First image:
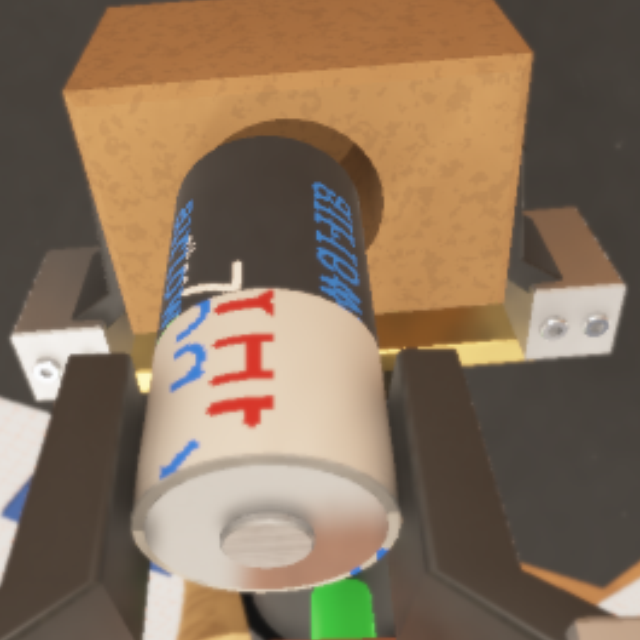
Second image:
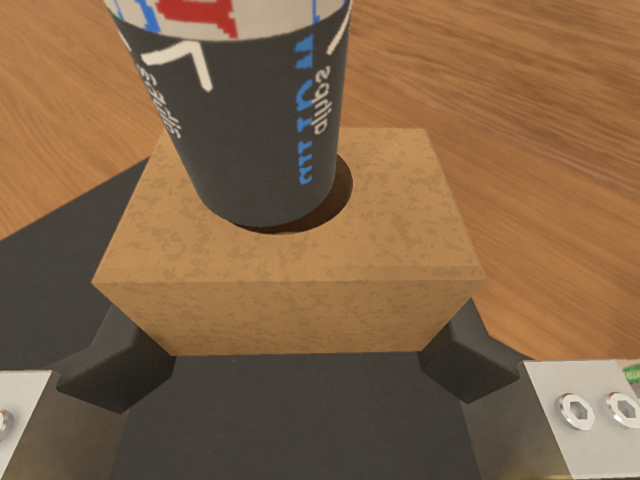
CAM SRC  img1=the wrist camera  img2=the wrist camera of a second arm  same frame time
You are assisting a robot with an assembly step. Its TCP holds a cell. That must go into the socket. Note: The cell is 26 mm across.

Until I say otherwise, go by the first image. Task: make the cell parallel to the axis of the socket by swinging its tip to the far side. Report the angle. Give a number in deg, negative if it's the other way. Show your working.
If it were straight, the cell would be seen about 31° from end-on
It's seen about 37° from end-on
Its tail end leans 37 - 31 = 6° to the far side, so its tip points to the near side
Answer: 6
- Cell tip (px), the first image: (268, 215)
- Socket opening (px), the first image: (288, 210)
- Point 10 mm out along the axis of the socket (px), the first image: (290, 248)
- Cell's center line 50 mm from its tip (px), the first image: (267, 534)
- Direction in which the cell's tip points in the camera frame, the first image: [-0.05, -0.73, 0.69]
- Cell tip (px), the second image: (265, 170)
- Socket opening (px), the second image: (281, 178)
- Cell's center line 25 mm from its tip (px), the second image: (240, 21)
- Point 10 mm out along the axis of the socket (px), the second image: (277, 132)
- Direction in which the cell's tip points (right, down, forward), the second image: [-0.03, 0.51, 0.86]
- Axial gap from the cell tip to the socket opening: 1.7 mm
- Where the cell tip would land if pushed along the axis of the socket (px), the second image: (266, 177)
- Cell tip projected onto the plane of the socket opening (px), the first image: (268, 209)
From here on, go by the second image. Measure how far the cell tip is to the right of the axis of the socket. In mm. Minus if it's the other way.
-2.8
